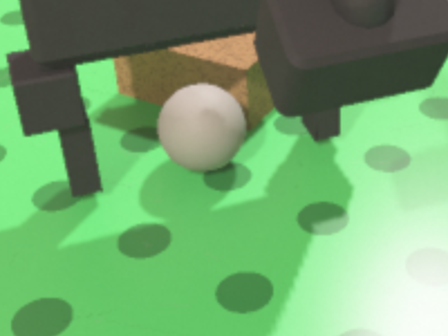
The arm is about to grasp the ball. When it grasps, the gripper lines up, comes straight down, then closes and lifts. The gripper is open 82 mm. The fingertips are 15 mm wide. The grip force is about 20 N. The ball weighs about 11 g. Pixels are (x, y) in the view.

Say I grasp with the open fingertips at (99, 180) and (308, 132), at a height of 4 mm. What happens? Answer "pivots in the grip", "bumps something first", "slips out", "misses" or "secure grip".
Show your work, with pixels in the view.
Way in: clear.
The fingers overlap it by 29 mm from their tips.
Width at the pads: 32 mm
Once gripped, the pads press on it head-on.
Weight: about 11 g
Center of mass: (202, 127), 1 mm horizontally from the middle of where it's gripped
The pads can hold that.
Answer: secure grip
